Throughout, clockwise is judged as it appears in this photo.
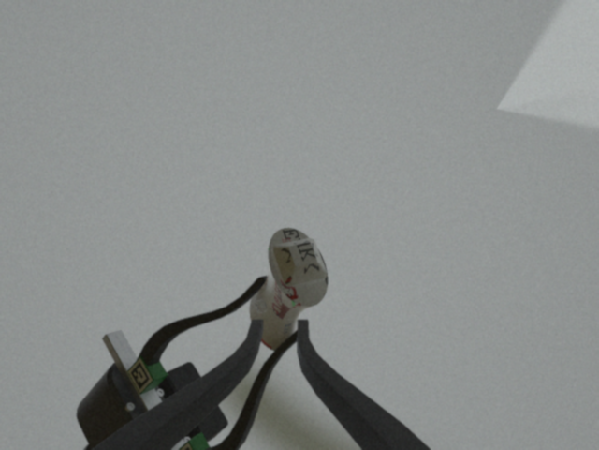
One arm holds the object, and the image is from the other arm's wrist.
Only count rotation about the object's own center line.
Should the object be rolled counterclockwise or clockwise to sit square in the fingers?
counterclockwise
